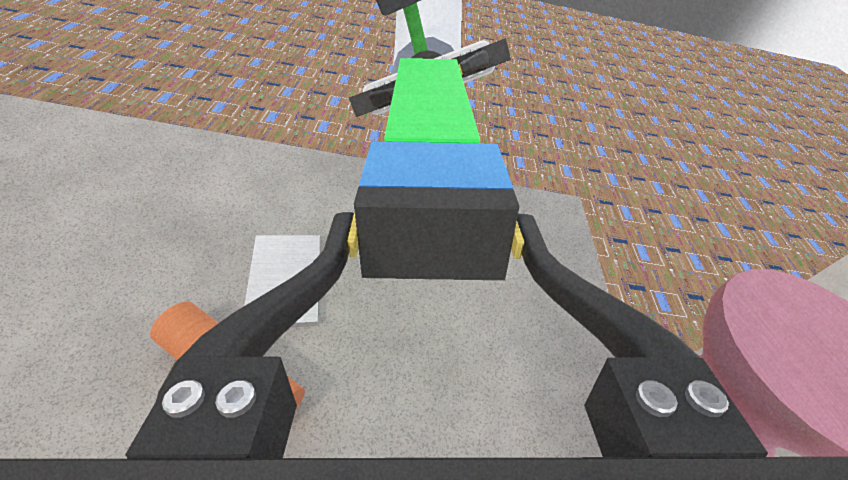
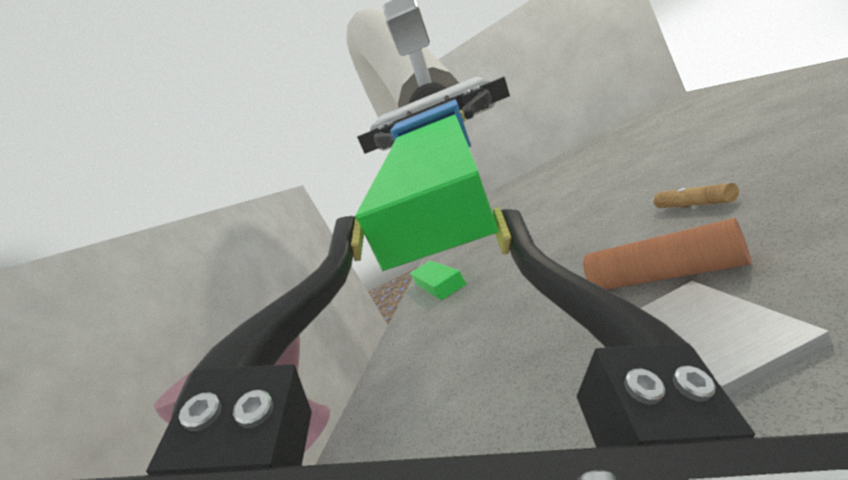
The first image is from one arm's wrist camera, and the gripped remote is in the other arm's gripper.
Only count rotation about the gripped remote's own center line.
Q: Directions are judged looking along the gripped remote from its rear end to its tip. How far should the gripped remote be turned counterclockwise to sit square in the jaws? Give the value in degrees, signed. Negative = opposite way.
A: -20

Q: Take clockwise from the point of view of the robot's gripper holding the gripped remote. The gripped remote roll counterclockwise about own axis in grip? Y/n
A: Yes

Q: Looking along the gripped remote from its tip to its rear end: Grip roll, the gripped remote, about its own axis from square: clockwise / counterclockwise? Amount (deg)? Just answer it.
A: Clockwise, 20°
